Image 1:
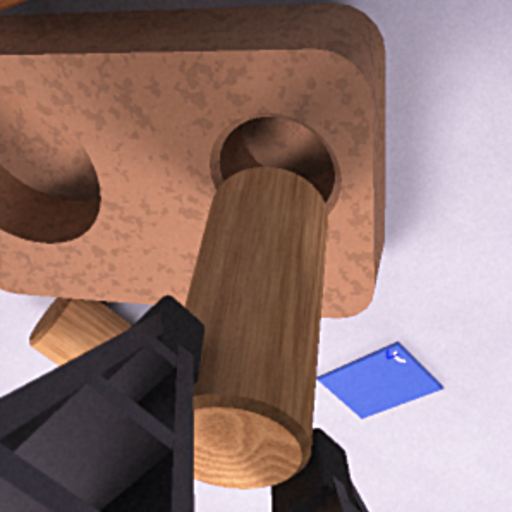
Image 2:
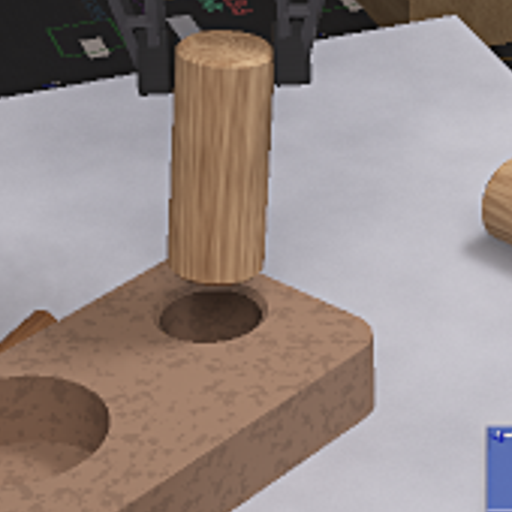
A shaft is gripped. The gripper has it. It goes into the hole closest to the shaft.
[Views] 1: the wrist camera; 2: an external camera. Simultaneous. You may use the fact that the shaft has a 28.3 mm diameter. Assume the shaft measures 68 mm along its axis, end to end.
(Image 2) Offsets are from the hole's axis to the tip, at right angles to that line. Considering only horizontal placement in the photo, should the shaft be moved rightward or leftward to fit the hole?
It should be moved leftward.
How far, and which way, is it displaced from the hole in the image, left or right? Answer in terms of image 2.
2.2 mm right
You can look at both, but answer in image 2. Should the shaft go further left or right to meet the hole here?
left
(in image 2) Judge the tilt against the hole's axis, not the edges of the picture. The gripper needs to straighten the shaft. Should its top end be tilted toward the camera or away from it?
toward
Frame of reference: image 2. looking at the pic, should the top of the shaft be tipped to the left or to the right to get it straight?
left
